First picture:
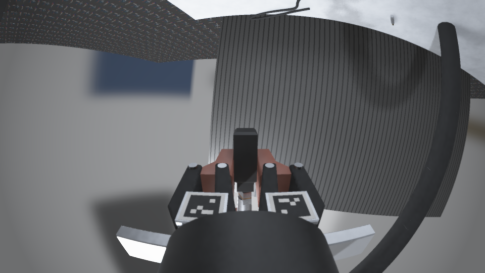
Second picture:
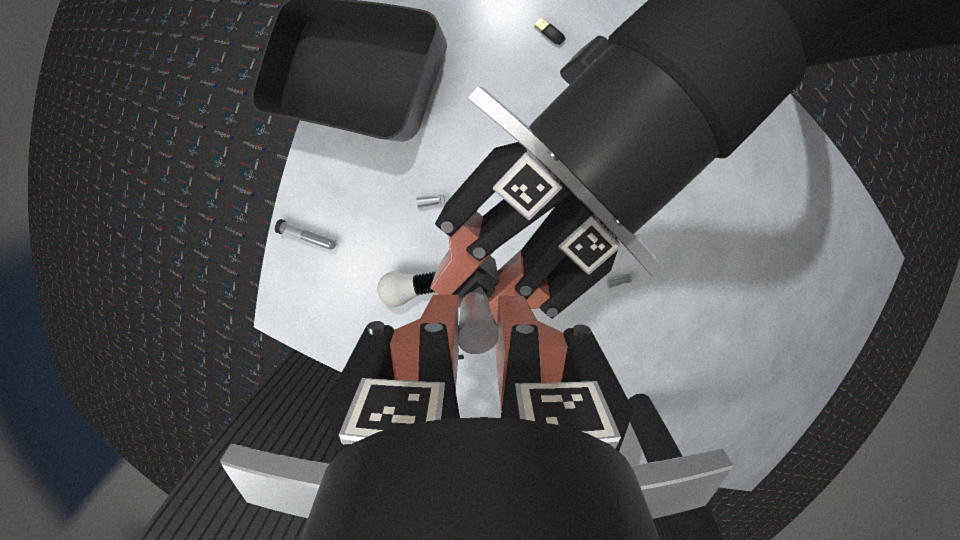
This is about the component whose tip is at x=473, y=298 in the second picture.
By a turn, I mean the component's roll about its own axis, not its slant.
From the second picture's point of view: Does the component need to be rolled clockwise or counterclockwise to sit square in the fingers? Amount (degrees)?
31 degrees clockwise
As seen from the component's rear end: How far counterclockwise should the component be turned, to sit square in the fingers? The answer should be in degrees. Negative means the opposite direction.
-31
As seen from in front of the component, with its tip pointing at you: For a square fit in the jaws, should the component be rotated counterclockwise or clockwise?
counterclockwise
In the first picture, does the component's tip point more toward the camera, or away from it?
toward
